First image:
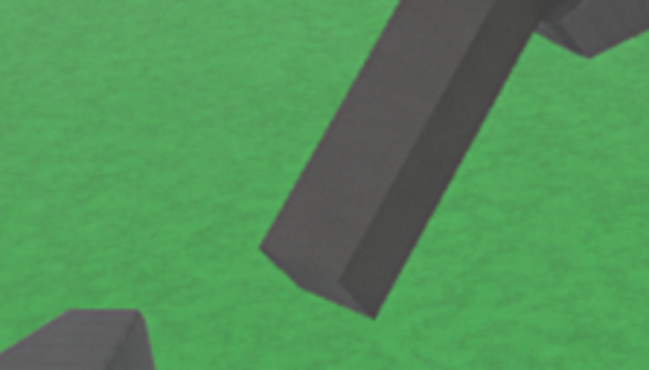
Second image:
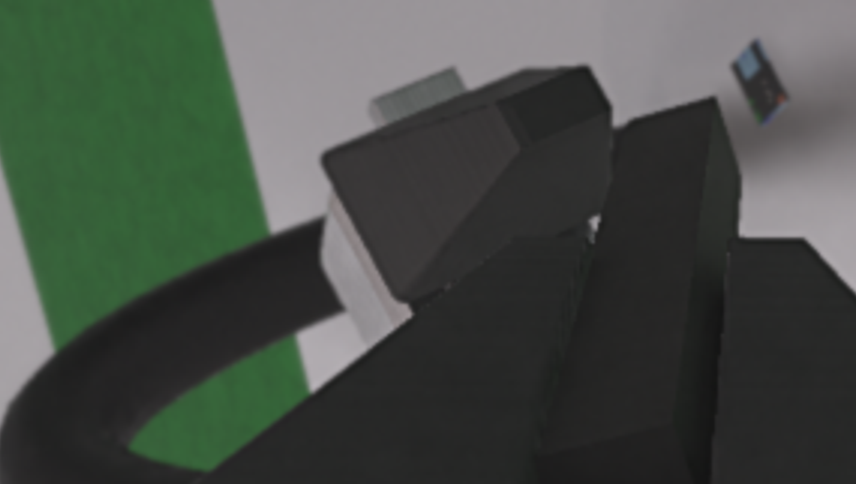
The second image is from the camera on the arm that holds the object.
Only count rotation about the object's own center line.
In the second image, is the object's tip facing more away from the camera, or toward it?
Away
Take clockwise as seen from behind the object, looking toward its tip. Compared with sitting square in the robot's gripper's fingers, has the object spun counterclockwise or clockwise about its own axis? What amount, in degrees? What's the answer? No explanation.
Counterclockwise, 16°
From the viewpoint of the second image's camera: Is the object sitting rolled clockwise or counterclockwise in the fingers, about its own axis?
Counterclockwise
